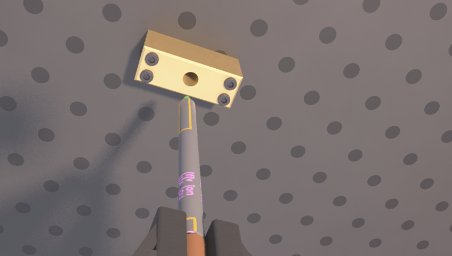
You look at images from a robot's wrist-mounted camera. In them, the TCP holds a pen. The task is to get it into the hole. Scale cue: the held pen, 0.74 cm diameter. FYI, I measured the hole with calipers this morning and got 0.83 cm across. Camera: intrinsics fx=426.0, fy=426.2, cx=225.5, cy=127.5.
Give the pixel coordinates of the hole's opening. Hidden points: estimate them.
[190, 79]

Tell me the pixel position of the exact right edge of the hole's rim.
[198, 79]

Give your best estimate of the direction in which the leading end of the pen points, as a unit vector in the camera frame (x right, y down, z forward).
[-0.09, -0.47, 0.88]

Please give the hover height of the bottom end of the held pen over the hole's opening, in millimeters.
22.1

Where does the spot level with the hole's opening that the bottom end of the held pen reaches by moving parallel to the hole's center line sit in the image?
[186, 76]

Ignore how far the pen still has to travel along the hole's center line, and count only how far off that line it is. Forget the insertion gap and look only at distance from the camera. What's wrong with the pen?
Too close to the camera.

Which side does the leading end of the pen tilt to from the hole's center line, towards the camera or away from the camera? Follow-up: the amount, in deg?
3 deg away

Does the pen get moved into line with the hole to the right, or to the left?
right
